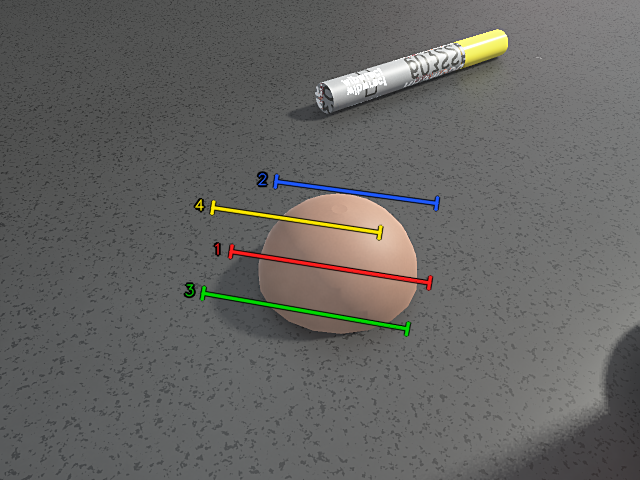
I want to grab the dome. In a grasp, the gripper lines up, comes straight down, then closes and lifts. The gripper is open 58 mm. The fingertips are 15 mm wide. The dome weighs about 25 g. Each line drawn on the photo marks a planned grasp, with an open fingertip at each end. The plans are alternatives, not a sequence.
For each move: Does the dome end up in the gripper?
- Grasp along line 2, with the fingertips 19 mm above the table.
No.
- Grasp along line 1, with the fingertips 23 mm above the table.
No.
